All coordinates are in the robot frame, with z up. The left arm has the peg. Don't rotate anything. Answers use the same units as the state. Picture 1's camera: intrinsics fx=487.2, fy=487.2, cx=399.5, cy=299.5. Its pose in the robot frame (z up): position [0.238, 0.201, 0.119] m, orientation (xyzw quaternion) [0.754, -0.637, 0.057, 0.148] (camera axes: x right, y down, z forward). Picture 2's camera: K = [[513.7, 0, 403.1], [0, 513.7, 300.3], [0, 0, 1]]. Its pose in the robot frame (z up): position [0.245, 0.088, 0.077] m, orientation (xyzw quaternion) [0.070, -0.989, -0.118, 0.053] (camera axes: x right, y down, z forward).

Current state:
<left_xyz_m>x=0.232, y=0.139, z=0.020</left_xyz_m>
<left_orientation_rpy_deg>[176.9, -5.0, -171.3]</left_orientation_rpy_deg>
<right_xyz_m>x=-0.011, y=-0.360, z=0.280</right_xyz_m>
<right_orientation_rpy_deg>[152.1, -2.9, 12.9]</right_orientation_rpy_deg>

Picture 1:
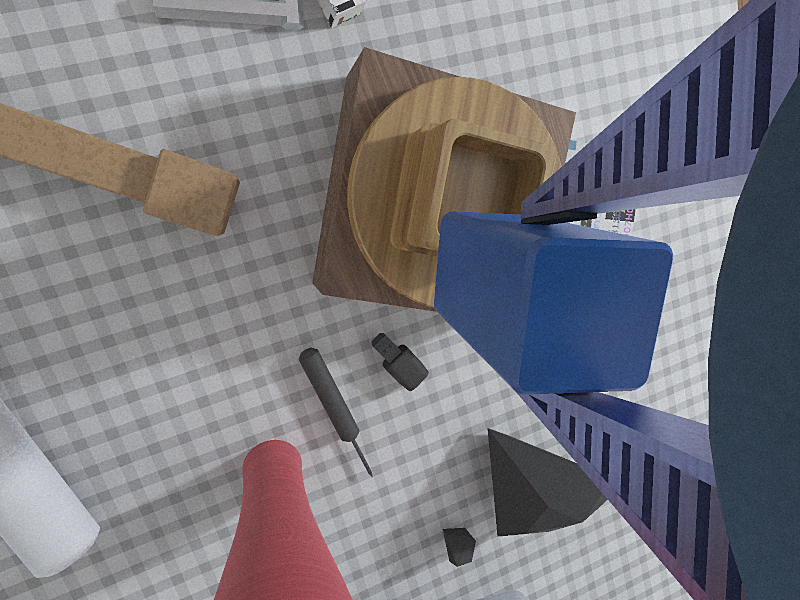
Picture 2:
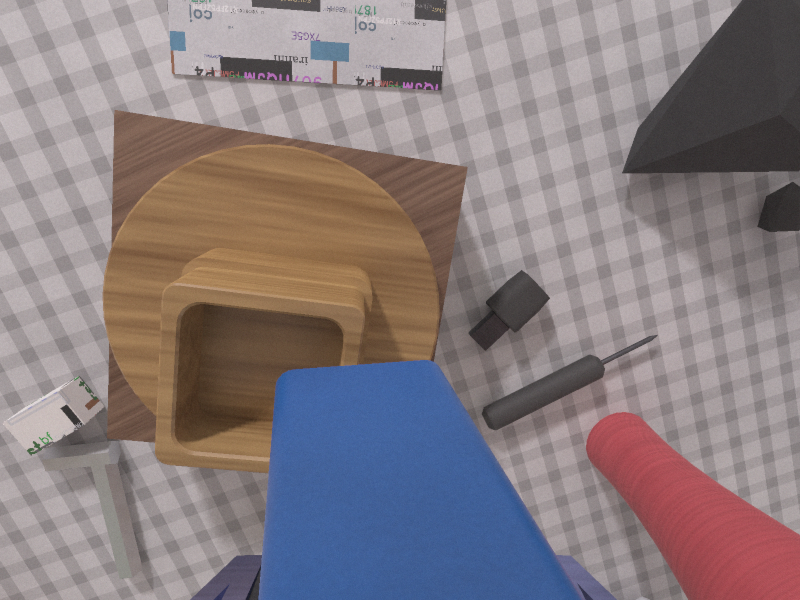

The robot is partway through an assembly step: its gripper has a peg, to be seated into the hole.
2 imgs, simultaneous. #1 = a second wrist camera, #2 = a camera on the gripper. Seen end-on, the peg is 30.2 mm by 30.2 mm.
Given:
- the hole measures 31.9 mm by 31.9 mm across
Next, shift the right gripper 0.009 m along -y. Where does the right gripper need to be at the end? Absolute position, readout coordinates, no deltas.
x=-0.011, y=-0.369, z=0.280
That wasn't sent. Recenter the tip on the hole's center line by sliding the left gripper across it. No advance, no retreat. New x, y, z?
x=0.253, y=0.136, z=0.020
